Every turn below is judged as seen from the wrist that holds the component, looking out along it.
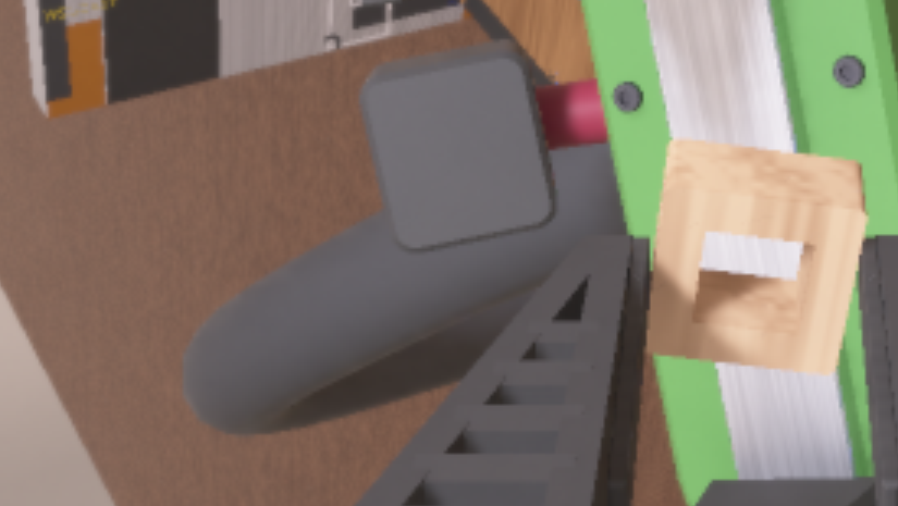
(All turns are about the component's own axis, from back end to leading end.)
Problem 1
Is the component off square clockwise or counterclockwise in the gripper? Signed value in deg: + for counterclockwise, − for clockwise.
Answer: -8
